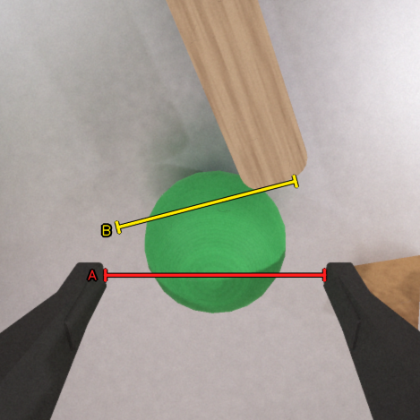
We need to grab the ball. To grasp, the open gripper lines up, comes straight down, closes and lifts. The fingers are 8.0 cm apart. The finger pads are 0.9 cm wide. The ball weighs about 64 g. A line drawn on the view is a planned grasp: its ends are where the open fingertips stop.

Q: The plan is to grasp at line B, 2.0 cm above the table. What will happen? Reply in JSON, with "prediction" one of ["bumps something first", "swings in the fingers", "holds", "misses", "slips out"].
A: {"prediction": "holds"}
